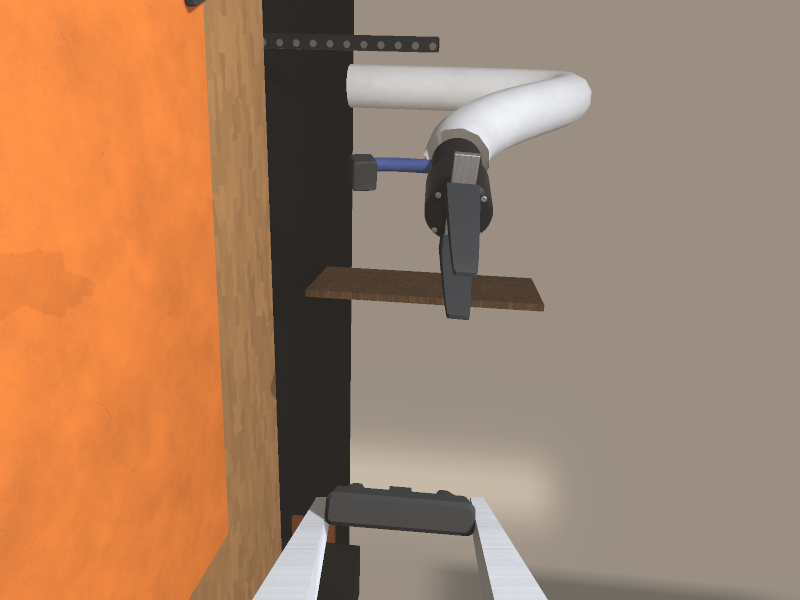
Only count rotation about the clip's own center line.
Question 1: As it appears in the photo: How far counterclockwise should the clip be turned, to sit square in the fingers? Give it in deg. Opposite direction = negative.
5
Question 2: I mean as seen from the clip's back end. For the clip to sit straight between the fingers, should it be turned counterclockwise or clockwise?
Counterclockwise
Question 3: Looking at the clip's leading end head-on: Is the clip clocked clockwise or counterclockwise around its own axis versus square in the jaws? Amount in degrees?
5° counterclockwise
